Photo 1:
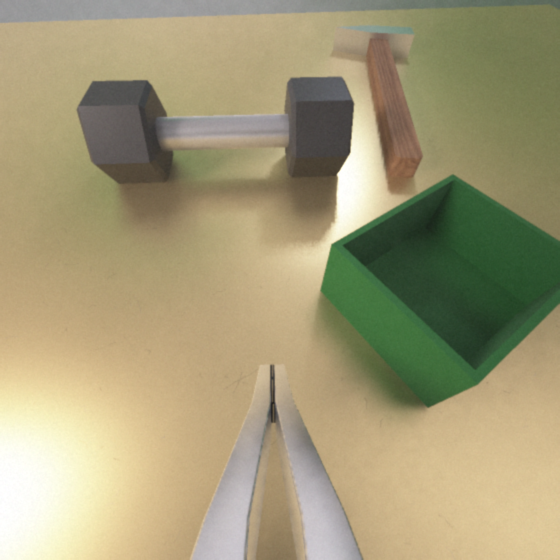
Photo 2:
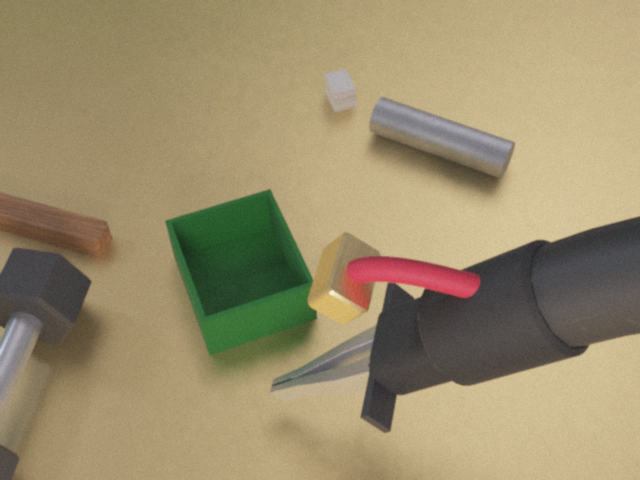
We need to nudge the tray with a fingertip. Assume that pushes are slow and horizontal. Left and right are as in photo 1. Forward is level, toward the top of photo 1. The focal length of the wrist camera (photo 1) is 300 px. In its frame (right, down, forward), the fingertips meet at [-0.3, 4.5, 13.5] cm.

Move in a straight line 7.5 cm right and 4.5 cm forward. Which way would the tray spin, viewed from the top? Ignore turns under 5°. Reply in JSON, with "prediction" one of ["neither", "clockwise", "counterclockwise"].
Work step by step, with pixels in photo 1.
The push goes from [272, 380] to [412, 294].
In photo 1, it goes mostly right.
The center of mass is at [437, 284]. Projected to the push's height, it's at [445, 274].
The push's line passes through the center of mass.
Pushing right, through the center of mass, slides it with almost no turn.
Answer: {"prediction": "neither"}
